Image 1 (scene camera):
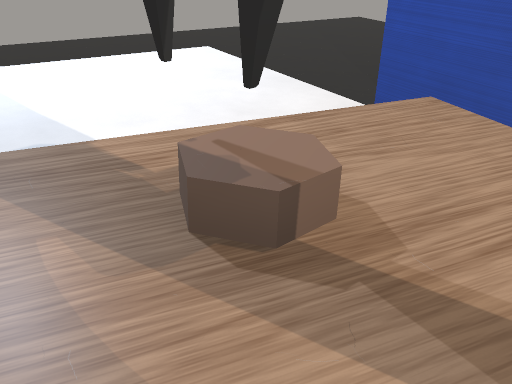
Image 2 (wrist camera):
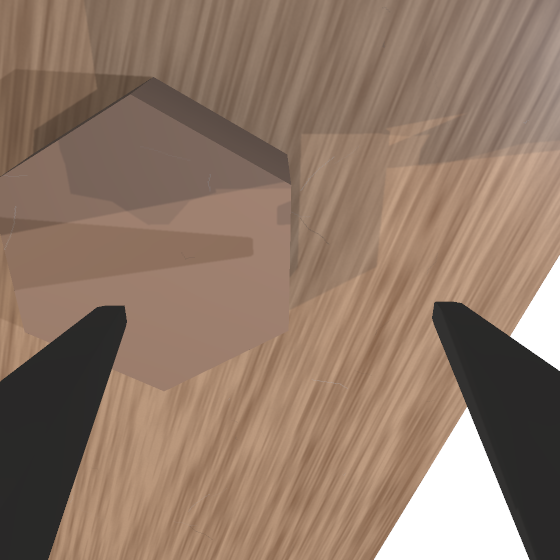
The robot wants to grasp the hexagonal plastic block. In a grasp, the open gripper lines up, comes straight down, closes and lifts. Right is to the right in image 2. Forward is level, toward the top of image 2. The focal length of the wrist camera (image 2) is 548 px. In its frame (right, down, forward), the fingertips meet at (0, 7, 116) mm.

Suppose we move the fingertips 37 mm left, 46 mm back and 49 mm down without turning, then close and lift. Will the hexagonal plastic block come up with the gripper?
No.

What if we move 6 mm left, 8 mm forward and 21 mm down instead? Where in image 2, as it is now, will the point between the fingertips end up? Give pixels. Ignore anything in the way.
(253, 237)

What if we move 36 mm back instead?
(280, 439)

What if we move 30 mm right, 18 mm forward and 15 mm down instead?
(413, 206)

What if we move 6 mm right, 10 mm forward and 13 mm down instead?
(308, 242)
